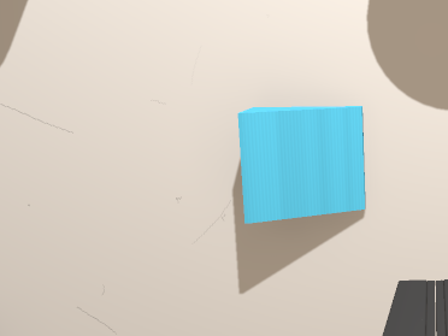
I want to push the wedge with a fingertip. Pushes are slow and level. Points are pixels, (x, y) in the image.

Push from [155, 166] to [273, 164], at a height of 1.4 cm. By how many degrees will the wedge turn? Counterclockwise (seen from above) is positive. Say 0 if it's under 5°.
0
